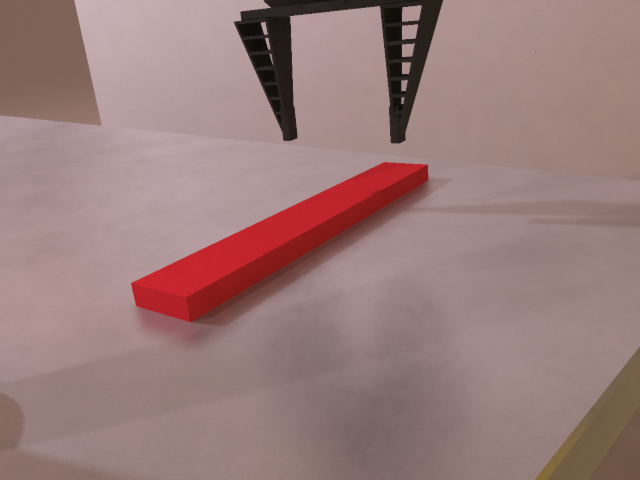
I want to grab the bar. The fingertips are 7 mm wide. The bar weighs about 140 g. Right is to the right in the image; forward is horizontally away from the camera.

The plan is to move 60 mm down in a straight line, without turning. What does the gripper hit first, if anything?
The table
